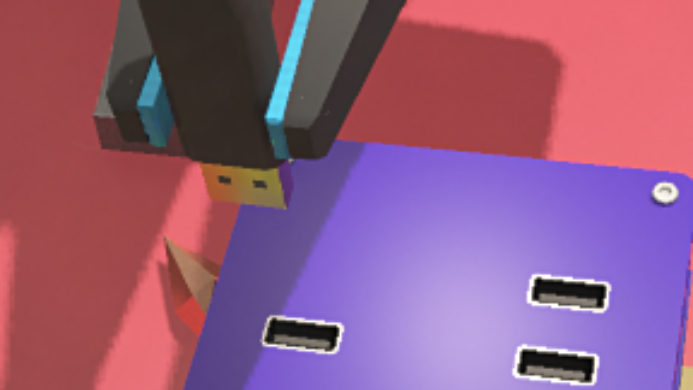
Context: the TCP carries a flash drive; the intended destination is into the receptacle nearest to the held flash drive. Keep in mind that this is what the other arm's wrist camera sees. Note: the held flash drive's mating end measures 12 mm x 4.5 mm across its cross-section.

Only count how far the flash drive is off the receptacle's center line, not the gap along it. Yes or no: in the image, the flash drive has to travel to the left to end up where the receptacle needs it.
No
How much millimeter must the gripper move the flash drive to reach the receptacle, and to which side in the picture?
0.9 mm to the right
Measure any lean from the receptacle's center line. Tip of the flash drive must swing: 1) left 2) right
2
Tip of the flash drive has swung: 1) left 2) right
1
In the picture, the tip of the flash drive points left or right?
left
